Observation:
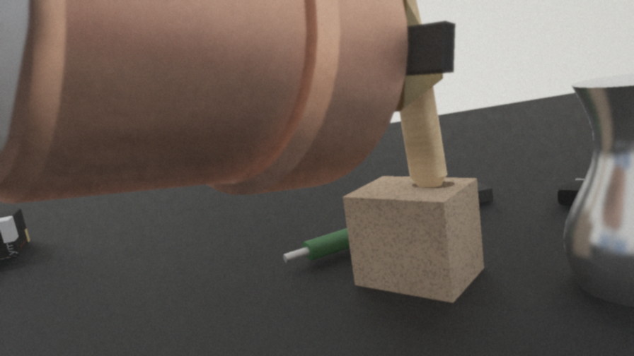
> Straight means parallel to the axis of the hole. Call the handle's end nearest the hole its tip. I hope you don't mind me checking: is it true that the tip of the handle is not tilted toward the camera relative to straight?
No

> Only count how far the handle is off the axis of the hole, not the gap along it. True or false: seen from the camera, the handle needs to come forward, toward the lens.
False

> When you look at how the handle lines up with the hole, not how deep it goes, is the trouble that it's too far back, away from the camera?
No

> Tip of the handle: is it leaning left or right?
Right.

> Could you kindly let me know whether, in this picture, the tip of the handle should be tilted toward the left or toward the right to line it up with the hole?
The tip should be tilted toward the left.

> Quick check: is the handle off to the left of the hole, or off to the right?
It's off to the left.
